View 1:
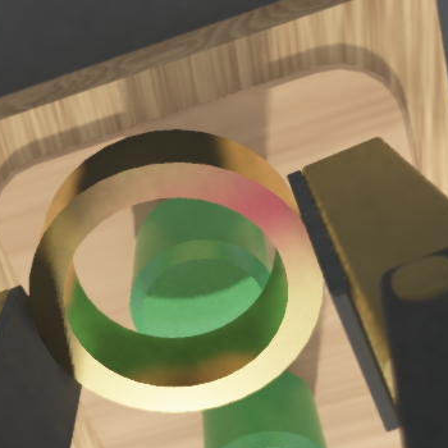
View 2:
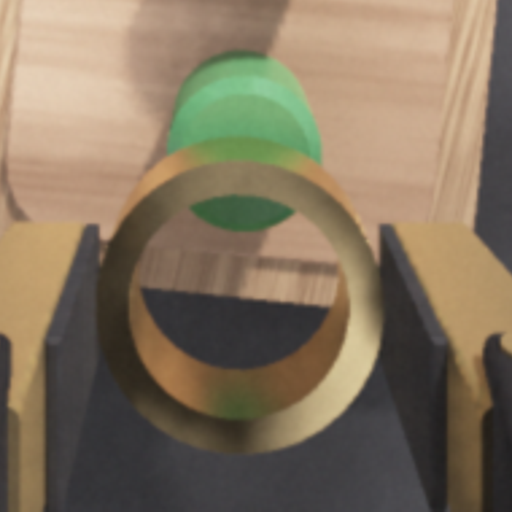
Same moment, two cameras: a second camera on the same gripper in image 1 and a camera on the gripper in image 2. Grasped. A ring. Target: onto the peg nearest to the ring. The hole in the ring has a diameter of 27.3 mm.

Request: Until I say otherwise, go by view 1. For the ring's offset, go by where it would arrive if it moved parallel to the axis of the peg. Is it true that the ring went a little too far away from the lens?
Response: No

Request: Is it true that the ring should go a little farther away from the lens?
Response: Yes

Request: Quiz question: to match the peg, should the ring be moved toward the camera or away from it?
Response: Away from it

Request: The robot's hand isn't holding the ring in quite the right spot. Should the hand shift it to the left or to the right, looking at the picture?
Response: It should shift it to the right.
